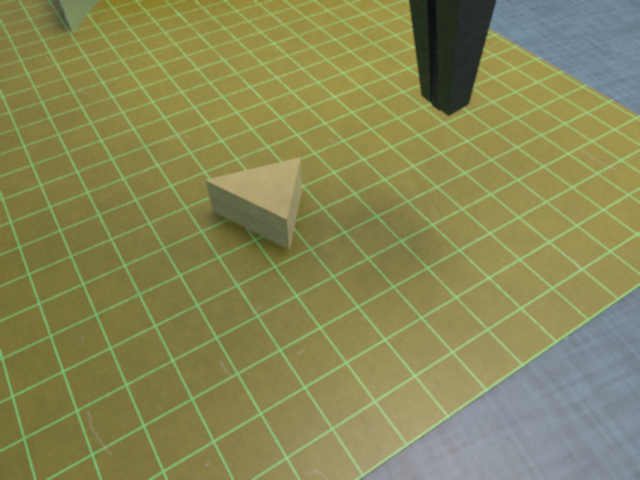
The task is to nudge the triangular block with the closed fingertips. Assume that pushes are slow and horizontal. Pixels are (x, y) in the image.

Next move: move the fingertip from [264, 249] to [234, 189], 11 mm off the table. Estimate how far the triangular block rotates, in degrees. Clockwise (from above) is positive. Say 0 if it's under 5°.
26
